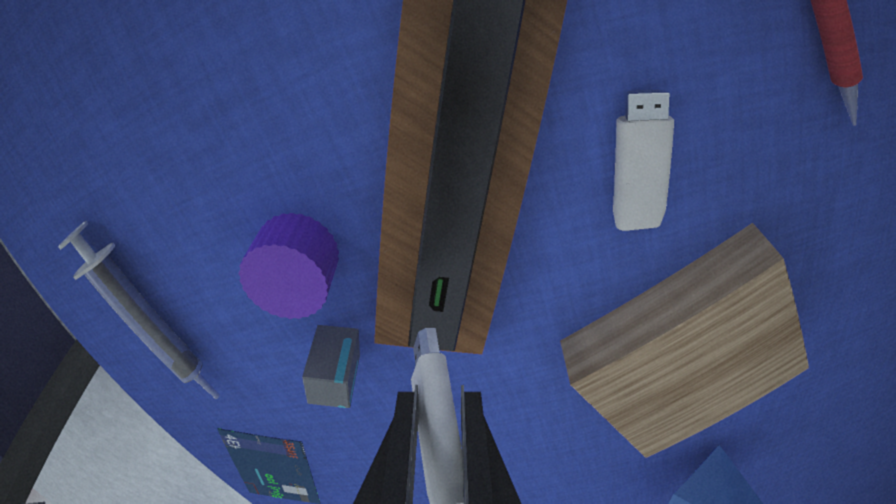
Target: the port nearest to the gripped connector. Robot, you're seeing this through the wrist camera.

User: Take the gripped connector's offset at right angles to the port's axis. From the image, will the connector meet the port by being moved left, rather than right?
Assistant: No

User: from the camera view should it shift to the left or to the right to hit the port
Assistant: to the right

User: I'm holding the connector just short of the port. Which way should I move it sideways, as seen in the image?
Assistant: Right.

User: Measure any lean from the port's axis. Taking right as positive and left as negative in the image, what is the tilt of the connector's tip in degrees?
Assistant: -10°

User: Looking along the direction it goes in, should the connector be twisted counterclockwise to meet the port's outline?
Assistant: Yes.

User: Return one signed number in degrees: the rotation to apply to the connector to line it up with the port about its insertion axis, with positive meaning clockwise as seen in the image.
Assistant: -3

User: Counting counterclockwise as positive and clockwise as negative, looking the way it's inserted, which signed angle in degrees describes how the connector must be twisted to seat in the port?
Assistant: 3°

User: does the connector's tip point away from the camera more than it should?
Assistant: no

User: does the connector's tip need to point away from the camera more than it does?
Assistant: yes
